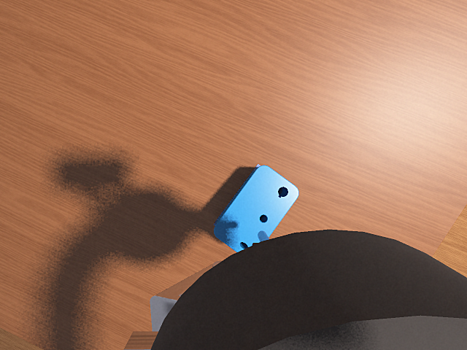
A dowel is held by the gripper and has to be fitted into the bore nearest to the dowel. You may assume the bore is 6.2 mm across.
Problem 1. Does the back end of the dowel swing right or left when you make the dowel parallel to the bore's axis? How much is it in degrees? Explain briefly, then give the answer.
Tip at (261, 234)
10 mm back along its center line: (263, 239)
If it were straight, that would be at (263, 239)
The difference has a component of 0.0 px right
At about 1.63 px/mm, that's 0.0 / 1.63 = 0.0 mm
Its back end leans asin(0.0 / 10) = 0° that way
=> 0°

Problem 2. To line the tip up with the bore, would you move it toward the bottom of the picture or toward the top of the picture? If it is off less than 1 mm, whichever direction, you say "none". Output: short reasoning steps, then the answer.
Tip at (261, 234), bore at (263, 218)
Gap along the axis ≈ 33.7 mm
Pushed straight in, it lands at (256, 224)
Its miss has a component of 5.7 px toward the bottom of the picture
Scale that way ≈ 1.25 px/mm
Offset = 5.7 / 1.25 = 4.6 mm
=> up

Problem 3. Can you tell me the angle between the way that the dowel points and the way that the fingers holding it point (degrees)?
10°

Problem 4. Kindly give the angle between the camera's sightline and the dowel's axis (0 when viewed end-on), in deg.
15°

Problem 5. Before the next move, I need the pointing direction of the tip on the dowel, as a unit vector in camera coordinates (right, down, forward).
[0.00, 0.01, 1.00]

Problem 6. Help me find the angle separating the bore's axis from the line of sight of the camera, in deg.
12°

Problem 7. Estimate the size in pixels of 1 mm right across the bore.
1.2

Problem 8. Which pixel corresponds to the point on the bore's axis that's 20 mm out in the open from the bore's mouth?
(267, 223)
